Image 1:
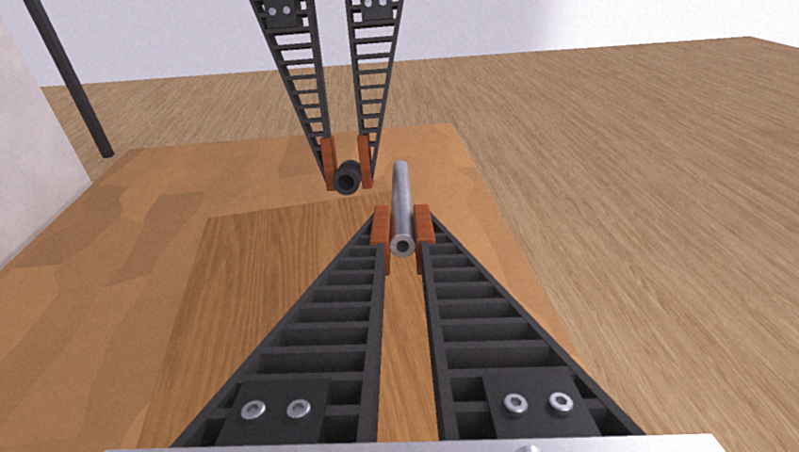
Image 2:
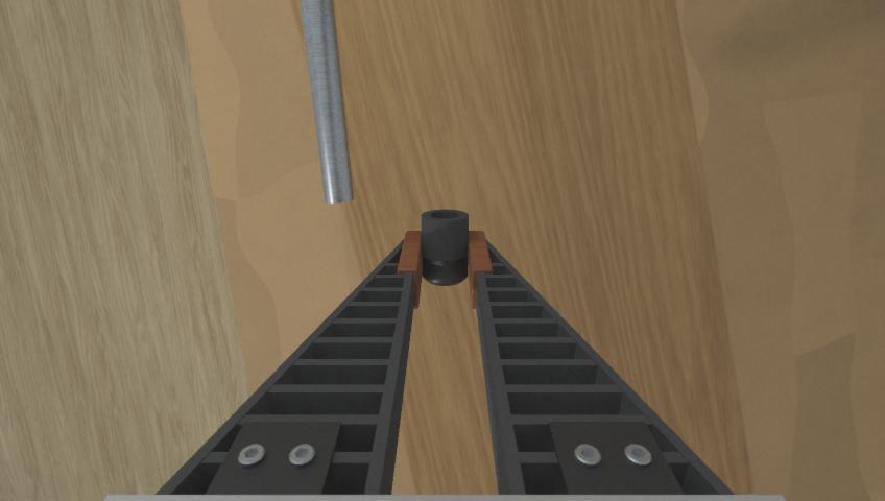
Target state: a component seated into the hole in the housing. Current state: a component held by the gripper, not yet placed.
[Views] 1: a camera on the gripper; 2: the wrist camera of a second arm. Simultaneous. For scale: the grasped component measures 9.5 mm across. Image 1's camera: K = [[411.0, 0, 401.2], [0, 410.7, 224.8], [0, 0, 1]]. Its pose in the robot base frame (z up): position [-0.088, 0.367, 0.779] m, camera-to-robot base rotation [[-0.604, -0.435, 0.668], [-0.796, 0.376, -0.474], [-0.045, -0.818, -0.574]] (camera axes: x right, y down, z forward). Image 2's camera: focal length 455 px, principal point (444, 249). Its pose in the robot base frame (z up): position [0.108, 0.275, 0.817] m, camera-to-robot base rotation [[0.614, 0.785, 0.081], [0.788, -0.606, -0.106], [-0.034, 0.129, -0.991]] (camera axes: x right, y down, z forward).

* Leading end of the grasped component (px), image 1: (400, 168)
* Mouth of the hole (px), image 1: (345, 182)
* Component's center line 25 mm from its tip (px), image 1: (400, 181)
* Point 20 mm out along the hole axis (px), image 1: (340, 193)
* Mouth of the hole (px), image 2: (444, 214)
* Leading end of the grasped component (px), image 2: (339, 199)
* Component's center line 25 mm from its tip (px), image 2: (330, 120)
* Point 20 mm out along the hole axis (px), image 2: (444, 156)
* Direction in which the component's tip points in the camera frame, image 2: [0.04, 0.95, 0.32]
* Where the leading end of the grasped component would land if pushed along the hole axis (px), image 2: (341, 221)
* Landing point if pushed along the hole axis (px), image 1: (400, 164)
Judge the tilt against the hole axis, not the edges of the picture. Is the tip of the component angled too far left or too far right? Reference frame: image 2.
Too far right
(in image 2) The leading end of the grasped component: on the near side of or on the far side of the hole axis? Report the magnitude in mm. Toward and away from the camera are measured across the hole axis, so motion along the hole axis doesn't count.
5 mm to the near side
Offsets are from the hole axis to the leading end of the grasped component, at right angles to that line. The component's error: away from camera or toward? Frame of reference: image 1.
Toward the camera.
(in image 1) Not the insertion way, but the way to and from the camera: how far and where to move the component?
21 mm farther from the camera
